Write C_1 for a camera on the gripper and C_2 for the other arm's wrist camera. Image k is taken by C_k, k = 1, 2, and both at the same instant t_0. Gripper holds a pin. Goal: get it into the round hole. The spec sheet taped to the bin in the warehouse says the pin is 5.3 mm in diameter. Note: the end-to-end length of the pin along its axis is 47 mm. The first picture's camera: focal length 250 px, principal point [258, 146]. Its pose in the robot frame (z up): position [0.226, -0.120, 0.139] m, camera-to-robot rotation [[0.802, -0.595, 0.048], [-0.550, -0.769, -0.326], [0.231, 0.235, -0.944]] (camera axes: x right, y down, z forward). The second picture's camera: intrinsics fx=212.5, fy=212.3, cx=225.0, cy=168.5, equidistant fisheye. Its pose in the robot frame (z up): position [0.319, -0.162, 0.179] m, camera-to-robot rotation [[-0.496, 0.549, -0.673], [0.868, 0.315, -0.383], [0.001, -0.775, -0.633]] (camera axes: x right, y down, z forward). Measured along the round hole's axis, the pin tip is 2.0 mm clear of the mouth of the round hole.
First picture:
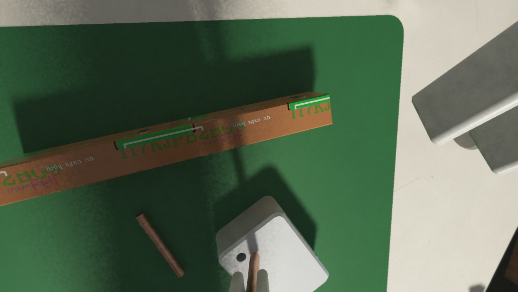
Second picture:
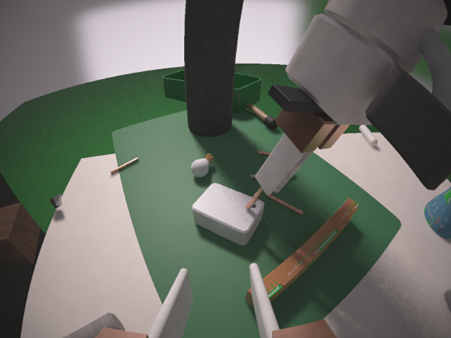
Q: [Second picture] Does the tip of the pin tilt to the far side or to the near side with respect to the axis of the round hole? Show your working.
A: Tip at [247, 207]
30 mm back along its center line: [262, 189]
If it were straight, that would be at [250, 184]
The difference has a component of 2.1 px to the near side
At about 0.81 px/mm, that's 2.1 / 0.81 = 2.6 mm
Its back end leans asin(2.6 / 30) = 5° that way, so its tip points to the far side
So: far side

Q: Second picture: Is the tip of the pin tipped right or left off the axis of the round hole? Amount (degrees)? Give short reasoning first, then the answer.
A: Tip at [247, 207]
30 mm back along its center line: [262, 189]
If it were straight, that would be at [250, 184]
The difference has a component of 12.3 px right
At about 1.17 px/mm, that's 12.3 / 1.17 = 10.5 mm
Its back end leans asin(10.5 / 30) = 20° that way, so its tip points left
So: 20 degrees left

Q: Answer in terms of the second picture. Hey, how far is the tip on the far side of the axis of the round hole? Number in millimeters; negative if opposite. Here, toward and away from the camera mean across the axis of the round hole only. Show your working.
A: The second picture: tip at [247, 207], round hole at [253, 205]
The first picture: tip at [254, 257], round hole at [241, 257]
Let g be the gap along the axis, d the offset away from the second picture's camera, and s the offset to the right in the second picture
s ≈ -5.4 mm
In the second picture it looks -2.1 mm out along the axis: 0.66 g + 0.75 d + 0.01 s = -2.1
In the first picture it looks 7.0 mm across the axis (right is positive): -0.73 d - 0.68 s = 7.0
Solving: g = 2.1 mm, d = -4.6 mm
So: -4.6
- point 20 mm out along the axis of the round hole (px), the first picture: [248, 285]
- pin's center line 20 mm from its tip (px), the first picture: [253, 274]
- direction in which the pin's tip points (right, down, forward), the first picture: [0.01, 0.04, 1.00]
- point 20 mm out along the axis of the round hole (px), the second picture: [255, 191]
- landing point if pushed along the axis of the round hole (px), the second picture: [247, 208]
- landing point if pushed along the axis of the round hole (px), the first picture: [254, 254]

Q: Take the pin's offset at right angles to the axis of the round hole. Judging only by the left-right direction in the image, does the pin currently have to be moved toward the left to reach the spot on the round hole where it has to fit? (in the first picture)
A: Yes

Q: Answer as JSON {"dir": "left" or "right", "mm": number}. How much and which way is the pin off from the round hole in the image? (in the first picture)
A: {"dir": "right", "mm": 7.0}
